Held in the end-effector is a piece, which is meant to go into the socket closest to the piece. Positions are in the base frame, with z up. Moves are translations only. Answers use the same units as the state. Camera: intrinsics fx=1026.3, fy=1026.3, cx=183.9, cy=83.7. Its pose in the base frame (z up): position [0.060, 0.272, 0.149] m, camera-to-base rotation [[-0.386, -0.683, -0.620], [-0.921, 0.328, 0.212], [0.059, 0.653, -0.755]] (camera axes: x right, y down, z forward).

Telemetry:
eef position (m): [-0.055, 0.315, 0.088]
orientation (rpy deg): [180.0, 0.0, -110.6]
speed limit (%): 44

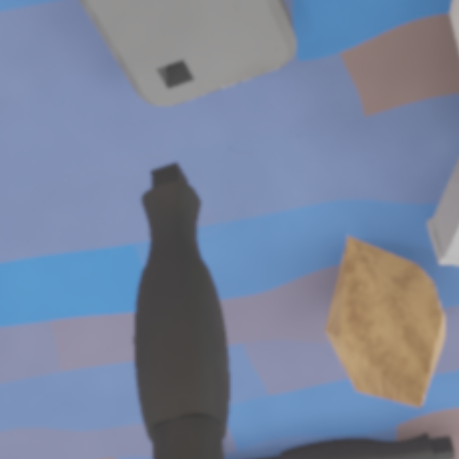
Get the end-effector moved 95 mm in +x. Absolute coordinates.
[0.040, 0.315, 0.088]
